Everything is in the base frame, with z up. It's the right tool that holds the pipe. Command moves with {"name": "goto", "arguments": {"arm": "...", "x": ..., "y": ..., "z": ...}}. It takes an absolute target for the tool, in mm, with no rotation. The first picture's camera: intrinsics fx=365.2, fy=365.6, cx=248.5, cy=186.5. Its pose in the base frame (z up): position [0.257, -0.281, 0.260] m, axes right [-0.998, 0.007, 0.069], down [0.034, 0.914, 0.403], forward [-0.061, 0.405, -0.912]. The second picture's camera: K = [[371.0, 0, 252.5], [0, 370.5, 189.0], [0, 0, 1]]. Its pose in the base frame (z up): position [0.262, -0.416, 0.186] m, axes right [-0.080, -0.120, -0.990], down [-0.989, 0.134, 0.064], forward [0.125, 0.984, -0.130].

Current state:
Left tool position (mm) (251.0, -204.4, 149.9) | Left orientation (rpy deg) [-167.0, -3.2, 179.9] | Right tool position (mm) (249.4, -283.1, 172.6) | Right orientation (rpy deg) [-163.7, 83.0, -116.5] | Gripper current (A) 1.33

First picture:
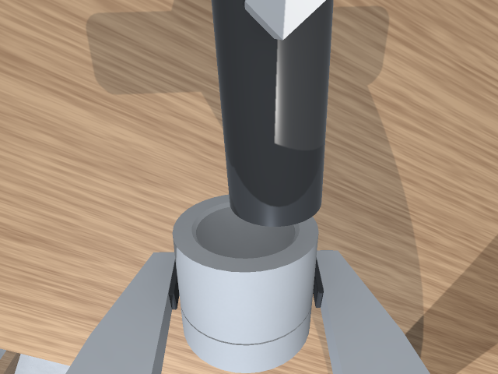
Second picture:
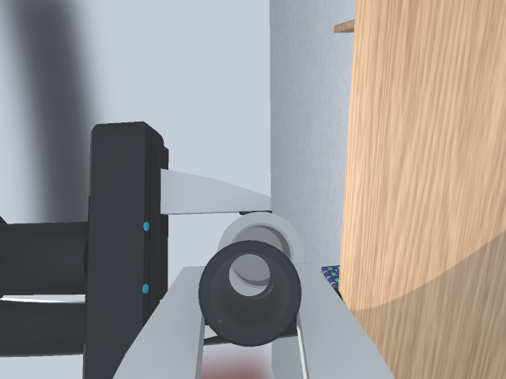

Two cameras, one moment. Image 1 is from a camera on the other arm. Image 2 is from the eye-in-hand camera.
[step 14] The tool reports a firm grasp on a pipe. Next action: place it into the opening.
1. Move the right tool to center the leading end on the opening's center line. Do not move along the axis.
{"name": "goto", "arguments": {"arm": "right", "x": 257.4, "y": -283.4, "z": 165.0}}

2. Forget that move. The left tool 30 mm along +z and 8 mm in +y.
{"name": "goto", "arguments": {"arm": "left", "x": 251.0, "y": -196.4, "z": 179.9}}

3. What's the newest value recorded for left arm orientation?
[-167.0, -3.2, 179.9]
